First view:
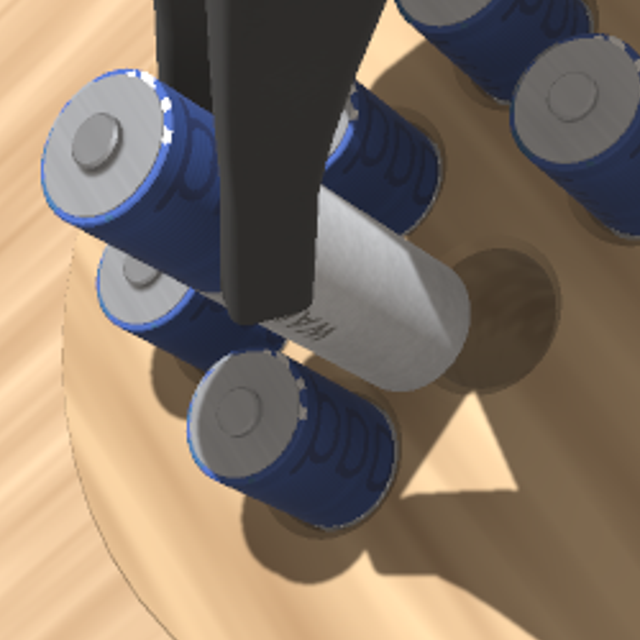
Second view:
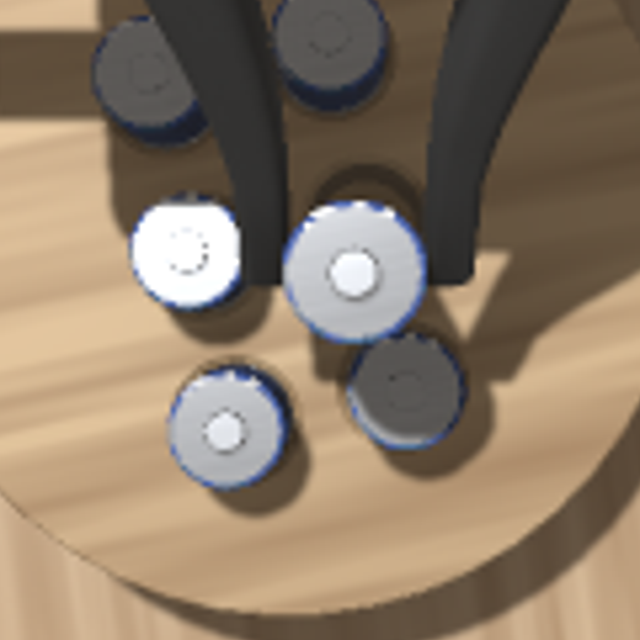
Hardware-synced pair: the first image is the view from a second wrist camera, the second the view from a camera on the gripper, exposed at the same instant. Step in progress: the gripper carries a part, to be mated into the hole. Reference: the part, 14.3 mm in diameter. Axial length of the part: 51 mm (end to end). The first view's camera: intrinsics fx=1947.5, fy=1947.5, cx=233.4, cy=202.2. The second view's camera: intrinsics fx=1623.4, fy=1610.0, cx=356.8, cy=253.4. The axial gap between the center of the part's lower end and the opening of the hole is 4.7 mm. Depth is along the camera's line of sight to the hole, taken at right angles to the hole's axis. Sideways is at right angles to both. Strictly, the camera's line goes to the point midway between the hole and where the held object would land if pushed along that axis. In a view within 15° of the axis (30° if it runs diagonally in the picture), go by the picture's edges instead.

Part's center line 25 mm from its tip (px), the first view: x=272, y=244
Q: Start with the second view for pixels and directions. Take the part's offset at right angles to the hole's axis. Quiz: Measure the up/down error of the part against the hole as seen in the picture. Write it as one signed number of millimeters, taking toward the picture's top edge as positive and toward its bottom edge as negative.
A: -6 mm
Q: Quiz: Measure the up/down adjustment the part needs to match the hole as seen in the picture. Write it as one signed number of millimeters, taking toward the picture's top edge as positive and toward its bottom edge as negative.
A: +6 mm
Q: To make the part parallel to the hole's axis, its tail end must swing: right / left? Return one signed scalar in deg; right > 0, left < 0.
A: 1
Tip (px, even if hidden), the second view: x=361, y=265
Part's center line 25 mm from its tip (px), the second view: x=358, y=268
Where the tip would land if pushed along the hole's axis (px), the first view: x=432, y=339
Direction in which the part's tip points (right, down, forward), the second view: [0.02, -0.01, 1.00]
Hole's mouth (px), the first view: x=483, y=314
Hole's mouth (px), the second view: x=366, y=220
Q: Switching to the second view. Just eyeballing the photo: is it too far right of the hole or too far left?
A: It's too far left.
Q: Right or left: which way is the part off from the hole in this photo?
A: It's off to the left.
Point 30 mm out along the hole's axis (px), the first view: x=335, y=211
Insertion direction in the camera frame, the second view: [0.00, 0.03, 1.00]
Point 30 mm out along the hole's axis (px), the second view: x=368, y=205
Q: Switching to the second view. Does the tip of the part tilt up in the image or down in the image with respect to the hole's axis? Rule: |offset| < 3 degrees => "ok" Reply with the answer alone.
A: ok
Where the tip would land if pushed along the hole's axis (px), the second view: x=361, y=266
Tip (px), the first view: x=411, y=325
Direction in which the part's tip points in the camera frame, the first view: [0.59, 0.35, 0.73]
